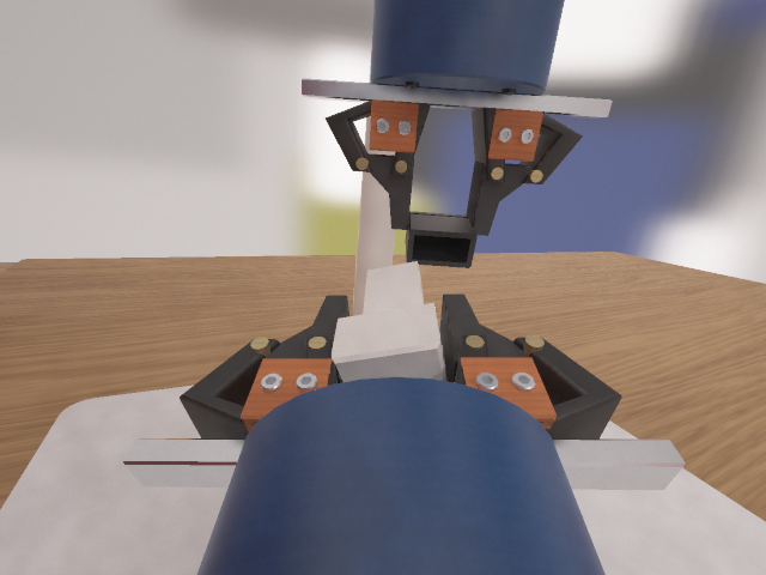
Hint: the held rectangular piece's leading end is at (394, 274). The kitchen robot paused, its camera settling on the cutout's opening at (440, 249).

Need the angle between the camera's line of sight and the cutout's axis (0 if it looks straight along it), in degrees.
24.6 degrees

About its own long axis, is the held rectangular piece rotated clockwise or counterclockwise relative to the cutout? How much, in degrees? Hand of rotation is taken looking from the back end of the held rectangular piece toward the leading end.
Counterclockwise, 16.2 degrees

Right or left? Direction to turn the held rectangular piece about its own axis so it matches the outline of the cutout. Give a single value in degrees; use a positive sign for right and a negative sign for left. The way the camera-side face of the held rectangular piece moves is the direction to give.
16.2

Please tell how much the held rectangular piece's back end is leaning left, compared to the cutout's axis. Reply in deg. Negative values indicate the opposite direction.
-0.2

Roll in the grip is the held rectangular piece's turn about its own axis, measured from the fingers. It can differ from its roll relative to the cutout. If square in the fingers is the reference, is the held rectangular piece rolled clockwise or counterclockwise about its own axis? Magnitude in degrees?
Counterclockwise, 11.2 degrees

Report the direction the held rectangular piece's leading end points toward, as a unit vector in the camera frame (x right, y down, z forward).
[0.02, -0.58, 0.82]

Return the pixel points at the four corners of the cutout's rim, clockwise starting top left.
(414, 234), (471, 238), (466, 263), (411, 259)

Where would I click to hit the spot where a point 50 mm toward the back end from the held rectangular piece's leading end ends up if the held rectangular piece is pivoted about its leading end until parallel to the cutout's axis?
(392, 361)

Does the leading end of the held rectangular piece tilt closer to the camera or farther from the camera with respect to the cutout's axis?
Closer

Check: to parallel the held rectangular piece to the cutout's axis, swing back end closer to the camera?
Yes

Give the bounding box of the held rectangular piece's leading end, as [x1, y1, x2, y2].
[367, 260, 420, 286]

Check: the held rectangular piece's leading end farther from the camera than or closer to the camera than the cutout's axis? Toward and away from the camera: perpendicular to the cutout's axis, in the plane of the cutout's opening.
Farther

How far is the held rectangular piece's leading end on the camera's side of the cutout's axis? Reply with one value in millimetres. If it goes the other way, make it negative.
-4

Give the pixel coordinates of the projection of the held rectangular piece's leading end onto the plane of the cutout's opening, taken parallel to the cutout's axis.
(394, 262)

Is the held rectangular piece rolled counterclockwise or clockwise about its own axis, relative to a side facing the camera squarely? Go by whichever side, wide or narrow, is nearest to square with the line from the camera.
Counterclockwise
